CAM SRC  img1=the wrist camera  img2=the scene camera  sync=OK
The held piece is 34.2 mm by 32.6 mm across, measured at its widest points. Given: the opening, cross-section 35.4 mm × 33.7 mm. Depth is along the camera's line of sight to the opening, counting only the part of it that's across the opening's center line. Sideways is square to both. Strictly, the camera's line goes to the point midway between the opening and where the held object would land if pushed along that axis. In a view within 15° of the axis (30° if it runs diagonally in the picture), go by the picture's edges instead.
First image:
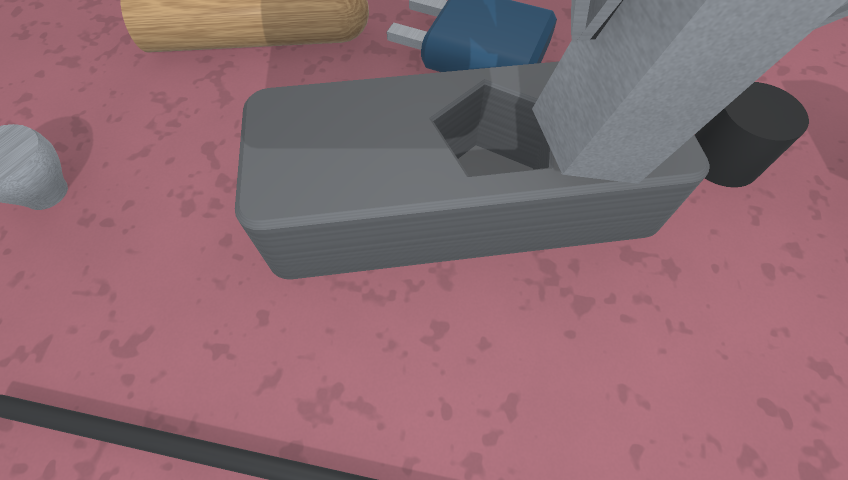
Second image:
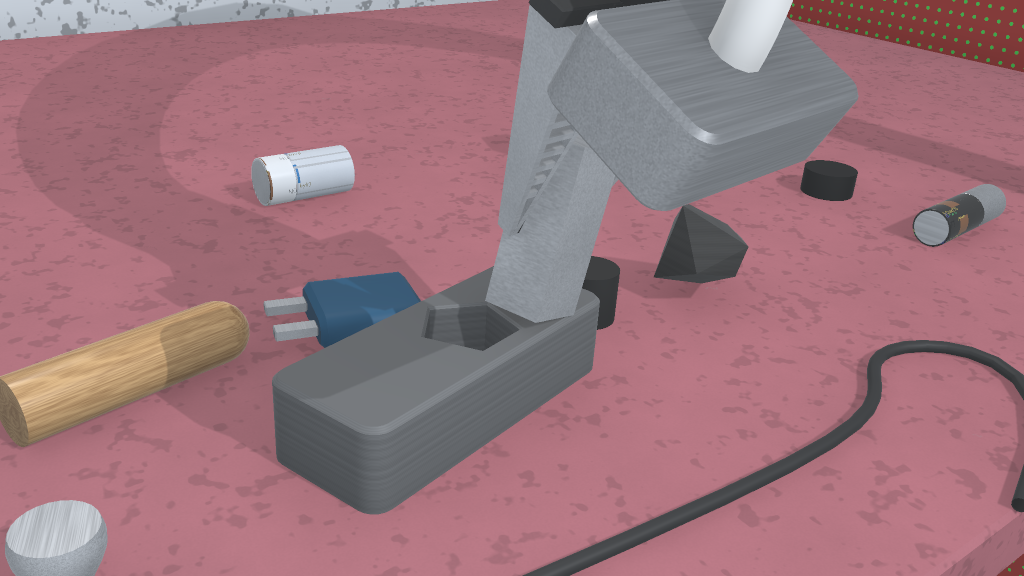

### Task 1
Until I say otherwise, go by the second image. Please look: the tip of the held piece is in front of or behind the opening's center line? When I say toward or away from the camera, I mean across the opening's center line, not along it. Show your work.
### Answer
The second image: bottom at (527, 301), opening at (468, 324)
The first image: bottom at (593, 133), opening at (497, 127)
Let g be the gap along the axis, d the offset away from the second image's camera, and s the offset to the right in the second image
s ≈ 21.1 mm
In the second image it looks 9.4 mm out along the axis: 0.88 g + 0.47 d - 0.02 s = 9.4
In the first image it looks 25.6 mm across the axis (right is positive): 0.55 d + 0.84 s = 25.6
Solving: g = 3.5 mm, d = 14.3 mm
So: Behind

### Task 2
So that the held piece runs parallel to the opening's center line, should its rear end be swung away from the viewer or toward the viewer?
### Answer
Toward

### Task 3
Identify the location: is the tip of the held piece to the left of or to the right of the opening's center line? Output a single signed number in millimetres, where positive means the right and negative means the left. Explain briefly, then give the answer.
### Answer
Bottom at (527, 301), opening at (468, 324)
Gap along the axis ≈ 3.2 mm
Pushed straight in, it lands at (526, 309)
Its miss has a component of 57.1 px to the right
Scale that way ≈ 2.71 px/mm
Offset = 57.1 / 2.71 = 21.1 mm
So: 21.1

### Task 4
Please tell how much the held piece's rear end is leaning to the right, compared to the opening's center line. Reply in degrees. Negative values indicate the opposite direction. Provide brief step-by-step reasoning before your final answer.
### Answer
Bottom at (527, 301)
50 mm back along its center line: (561, 175)
If it were straight, that would be at (536, 174)
The difference has a component of 25.5 px to the right
At about 2.83 px/mm, that's 25.5 / 2.83 = 9.0 mm
Its rear end leans asin(9.0 / 50) = 10° that way, so its bottom points to the left
So: 10

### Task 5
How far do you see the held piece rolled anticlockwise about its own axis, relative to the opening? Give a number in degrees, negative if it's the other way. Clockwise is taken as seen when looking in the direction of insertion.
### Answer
-8

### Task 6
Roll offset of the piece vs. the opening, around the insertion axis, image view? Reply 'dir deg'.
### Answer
cw 8
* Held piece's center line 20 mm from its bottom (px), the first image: (636, 80)
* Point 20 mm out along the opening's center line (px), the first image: (509, 70)
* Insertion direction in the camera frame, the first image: [0.00, 0.49, 0.87]
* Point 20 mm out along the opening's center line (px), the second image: (471, 274)
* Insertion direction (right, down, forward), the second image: [-0.06, 0.90, 0.44]
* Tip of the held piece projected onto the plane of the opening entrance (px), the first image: (589, 141)

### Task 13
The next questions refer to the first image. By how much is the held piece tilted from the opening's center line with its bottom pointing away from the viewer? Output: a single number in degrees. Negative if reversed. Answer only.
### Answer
1

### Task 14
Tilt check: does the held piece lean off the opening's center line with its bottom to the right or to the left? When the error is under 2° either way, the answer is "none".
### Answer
Left

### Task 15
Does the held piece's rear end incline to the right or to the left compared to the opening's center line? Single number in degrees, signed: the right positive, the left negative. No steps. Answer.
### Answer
11
